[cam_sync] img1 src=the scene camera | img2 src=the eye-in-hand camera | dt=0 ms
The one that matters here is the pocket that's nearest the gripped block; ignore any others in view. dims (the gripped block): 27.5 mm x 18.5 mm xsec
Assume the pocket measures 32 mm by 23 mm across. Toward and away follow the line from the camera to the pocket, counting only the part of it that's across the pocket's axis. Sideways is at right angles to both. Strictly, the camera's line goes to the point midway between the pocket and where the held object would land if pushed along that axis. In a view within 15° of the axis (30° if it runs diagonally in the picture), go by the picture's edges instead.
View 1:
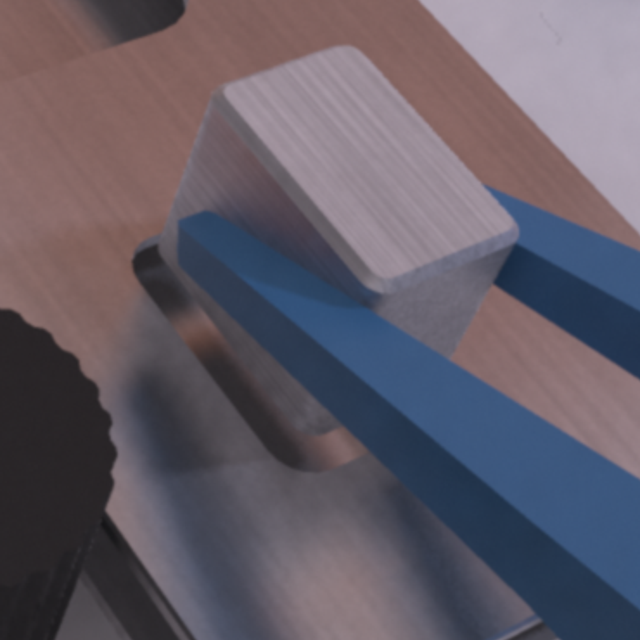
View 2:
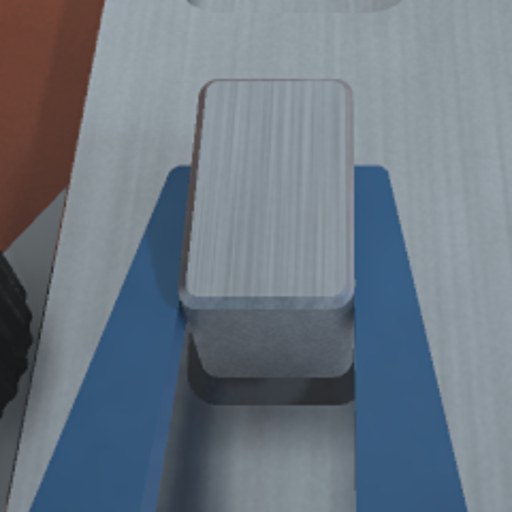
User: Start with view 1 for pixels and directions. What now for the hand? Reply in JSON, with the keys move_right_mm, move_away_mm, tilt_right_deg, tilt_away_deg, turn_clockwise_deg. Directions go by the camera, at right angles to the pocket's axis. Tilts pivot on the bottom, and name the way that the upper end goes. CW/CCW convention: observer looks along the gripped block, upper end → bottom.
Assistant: {"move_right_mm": 0.2, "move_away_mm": 0.1, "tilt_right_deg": 0, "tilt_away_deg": 0, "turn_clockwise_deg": 0}
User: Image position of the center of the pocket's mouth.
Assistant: (290, 326)
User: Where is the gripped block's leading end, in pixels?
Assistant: (294, 314)
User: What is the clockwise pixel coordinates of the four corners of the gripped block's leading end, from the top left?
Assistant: (159, 250), (284, 202), (433, 380), (305, 437)
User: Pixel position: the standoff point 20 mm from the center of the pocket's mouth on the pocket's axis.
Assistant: (348, 200)
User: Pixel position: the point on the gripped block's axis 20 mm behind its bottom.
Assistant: (352, 186)
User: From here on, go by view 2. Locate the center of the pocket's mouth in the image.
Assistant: (283, 273)
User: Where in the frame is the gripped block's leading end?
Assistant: (281, 266)
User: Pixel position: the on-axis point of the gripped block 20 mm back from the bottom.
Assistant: (273, 197)
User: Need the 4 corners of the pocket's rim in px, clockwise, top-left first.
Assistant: (206, 160), (369, 160), (373, 405), (182, 405)
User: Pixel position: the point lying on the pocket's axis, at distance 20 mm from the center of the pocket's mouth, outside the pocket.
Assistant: (275, 206)
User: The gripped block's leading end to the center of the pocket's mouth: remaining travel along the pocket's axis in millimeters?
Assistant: 2 mm
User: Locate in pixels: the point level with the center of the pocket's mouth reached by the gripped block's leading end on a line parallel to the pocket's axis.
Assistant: (282, 272)
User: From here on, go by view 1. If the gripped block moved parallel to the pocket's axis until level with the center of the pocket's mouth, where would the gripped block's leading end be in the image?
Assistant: (289, 326)
